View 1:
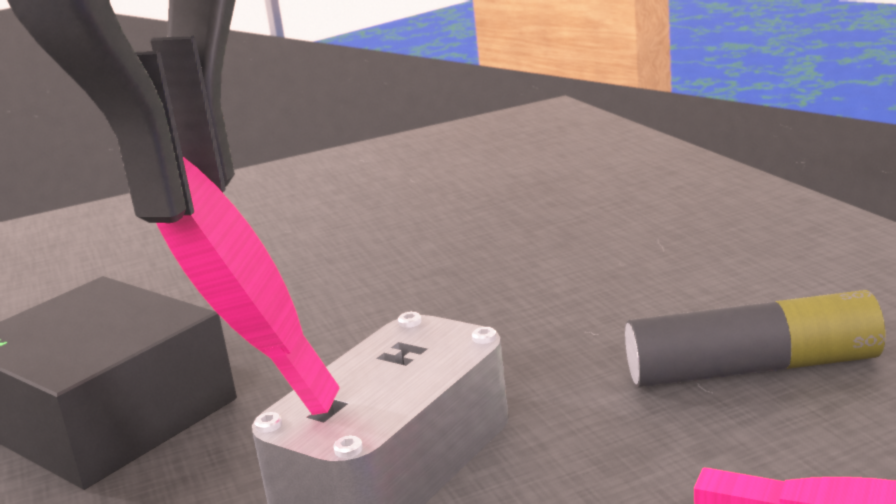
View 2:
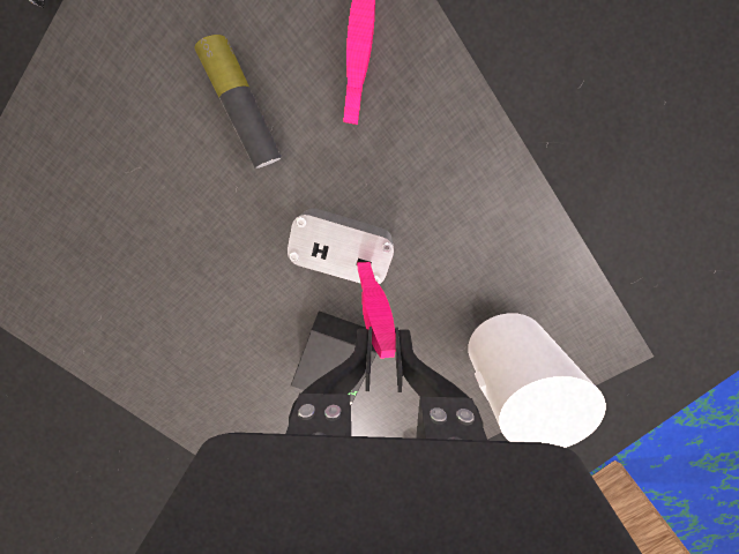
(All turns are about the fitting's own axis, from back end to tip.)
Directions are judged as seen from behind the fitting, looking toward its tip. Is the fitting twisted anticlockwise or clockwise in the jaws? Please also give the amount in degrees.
5 deg clockwise
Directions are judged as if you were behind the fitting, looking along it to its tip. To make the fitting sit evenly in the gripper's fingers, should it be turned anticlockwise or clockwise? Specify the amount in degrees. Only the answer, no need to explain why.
5 deg anticlockwise
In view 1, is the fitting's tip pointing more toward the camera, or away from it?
Away
